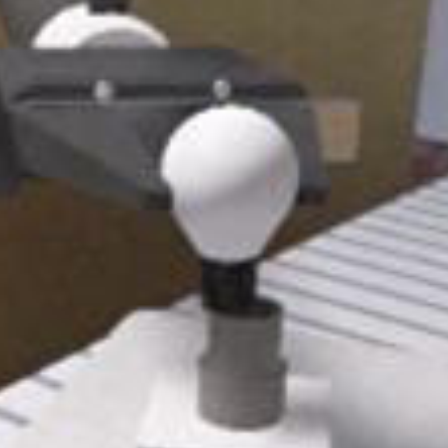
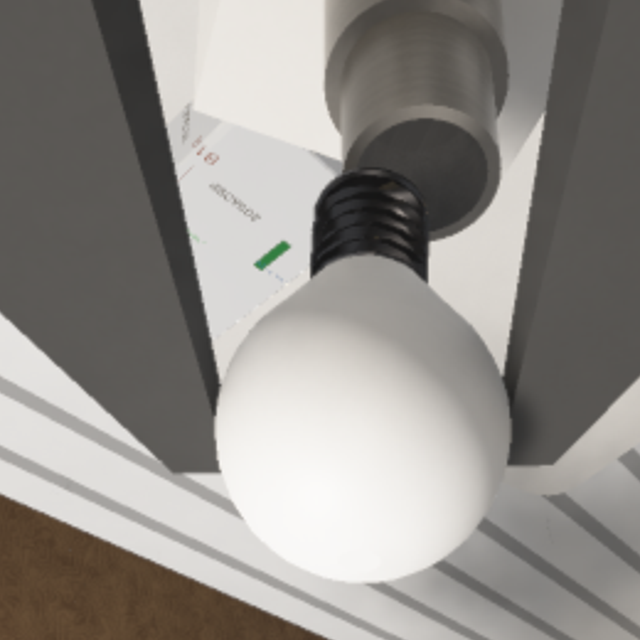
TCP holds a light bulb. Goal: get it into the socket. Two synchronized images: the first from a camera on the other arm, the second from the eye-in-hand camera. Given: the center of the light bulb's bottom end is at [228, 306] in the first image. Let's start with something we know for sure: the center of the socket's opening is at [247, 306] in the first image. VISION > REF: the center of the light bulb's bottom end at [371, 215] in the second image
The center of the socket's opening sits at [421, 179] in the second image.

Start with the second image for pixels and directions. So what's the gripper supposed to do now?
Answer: Swing the light bulb's tail end 3° right, pivoting on its leading end. Move the light bulb 6.1 mm right and 3.0 mm closer to the camera. Then guide it straight in.

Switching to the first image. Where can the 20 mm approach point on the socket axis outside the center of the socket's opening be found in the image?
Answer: [253, 228]

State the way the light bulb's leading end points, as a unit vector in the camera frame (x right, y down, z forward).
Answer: [-0.03, 0.89, 0.46]

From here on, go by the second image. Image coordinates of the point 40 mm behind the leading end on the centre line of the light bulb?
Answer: [361, 499]

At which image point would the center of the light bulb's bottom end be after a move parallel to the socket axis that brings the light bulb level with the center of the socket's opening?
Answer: [371, 204]

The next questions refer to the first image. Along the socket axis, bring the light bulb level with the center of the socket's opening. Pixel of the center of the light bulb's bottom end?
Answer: [228, 313]
